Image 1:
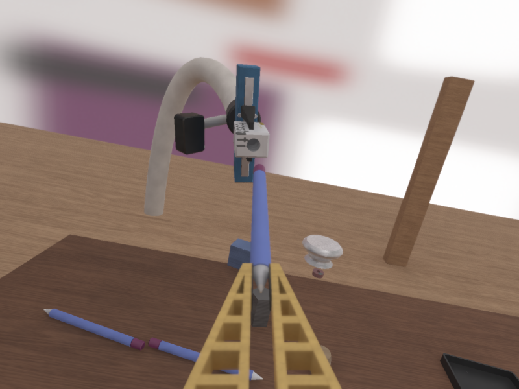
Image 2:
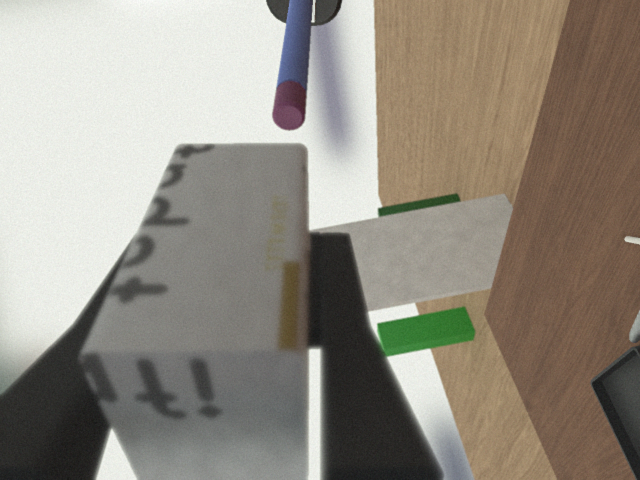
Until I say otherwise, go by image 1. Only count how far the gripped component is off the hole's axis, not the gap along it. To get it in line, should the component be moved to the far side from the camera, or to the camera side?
To the camera side, 7.1 mm.
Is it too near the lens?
No
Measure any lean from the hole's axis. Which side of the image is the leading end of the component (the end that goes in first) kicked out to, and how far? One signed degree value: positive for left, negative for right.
-6°
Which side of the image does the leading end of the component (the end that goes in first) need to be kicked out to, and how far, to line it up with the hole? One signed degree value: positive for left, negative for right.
6°
